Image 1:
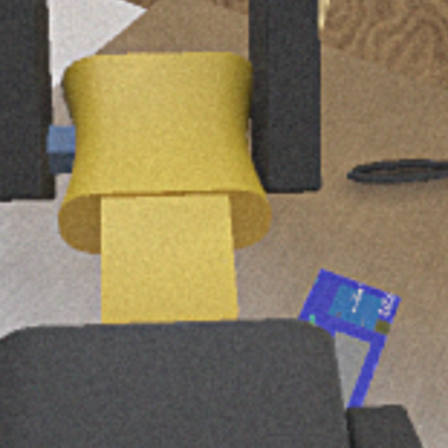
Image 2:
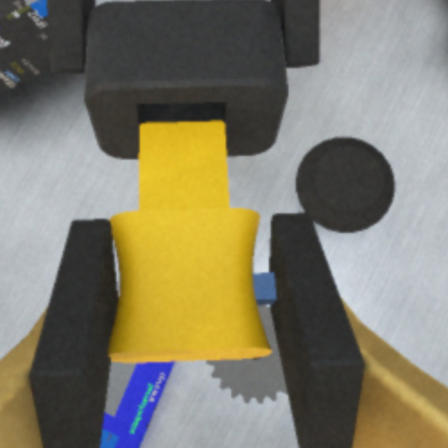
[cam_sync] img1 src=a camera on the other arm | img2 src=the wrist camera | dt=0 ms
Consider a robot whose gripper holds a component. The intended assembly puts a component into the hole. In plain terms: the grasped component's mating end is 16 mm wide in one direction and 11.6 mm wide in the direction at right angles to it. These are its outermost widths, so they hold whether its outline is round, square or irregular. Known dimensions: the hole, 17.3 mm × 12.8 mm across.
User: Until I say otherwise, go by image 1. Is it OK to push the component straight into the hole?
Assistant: Yes. It's lined up and straight, so guide it straight in.
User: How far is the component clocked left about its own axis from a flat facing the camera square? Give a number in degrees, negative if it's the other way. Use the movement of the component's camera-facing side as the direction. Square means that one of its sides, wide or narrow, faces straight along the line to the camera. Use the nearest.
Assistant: -1
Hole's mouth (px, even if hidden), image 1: x=171, y=371
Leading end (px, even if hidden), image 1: x=169, y=345
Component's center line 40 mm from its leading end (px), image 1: x=159, y=97
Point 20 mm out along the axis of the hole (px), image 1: x=165, y=234
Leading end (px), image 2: x=182, y=135
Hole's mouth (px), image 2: x=182, y=119
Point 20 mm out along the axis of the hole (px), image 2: x=184, y=213
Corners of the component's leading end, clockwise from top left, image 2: x=141, y=123, x=222, y=121, x=219, y=147, x=145, y=149
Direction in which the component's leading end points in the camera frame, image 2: [-0.04, -0.90, 0.43]
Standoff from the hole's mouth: 4 mm
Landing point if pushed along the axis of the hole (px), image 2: x=182, y=119
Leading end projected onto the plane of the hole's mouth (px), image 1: x=171, y=371
